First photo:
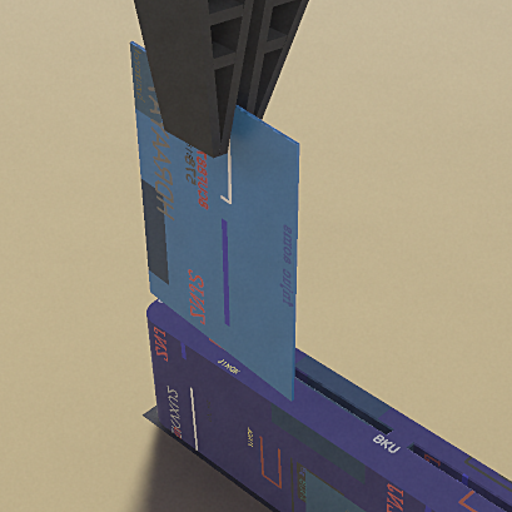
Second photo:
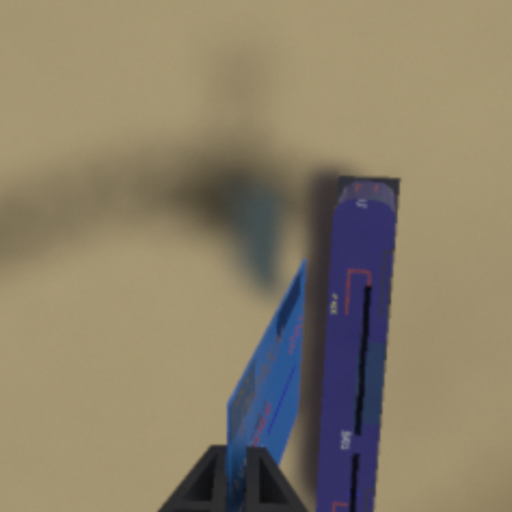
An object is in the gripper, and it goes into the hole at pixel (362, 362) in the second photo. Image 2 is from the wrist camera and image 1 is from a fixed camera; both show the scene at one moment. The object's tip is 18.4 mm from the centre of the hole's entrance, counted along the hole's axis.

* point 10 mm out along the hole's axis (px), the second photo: (361, 374)
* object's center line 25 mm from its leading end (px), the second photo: (285, 375)
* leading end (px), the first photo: (218, 344)

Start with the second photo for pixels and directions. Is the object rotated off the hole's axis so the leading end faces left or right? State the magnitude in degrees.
2 degrees right
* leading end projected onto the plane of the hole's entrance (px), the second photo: (307, 319)

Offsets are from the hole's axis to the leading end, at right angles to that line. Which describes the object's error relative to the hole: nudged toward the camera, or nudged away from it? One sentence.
It's nudged toward the camera.

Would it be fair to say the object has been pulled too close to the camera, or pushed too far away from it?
pulled
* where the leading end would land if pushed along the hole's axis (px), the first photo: (222, 393)
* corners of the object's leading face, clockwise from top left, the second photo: (303, 262), (306, 262), (298, 407), (295, 407)

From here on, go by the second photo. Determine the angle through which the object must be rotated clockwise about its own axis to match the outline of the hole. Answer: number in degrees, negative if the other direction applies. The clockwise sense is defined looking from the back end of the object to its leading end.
-1
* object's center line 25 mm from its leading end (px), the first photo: (216, 278)
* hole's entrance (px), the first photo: (309, 381)

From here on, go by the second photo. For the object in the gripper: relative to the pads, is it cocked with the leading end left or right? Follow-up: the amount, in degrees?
14 degrees right
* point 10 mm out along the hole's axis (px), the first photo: (309, 354)

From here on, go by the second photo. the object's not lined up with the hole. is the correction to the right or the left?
to the right

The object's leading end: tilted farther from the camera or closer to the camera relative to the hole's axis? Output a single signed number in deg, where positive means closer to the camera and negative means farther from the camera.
6

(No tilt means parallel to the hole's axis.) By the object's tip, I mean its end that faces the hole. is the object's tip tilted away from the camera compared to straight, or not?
no
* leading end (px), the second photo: (300, 337)
